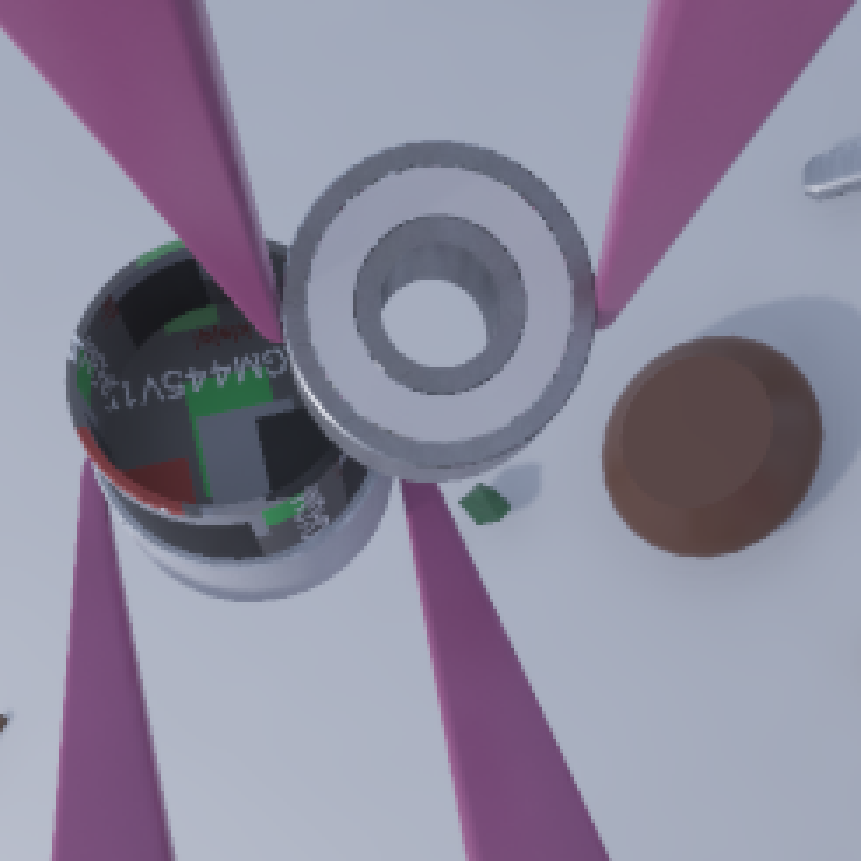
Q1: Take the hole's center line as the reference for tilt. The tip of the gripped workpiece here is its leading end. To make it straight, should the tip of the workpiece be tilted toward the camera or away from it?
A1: The tip should be tilted 17° toward the camera.

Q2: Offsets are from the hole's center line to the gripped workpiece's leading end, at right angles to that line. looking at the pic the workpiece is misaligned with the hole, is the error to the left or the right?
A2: to the right

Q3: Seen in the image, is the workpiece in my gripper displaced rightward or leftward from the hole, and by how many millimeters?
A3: Rightward, 28.4 mm
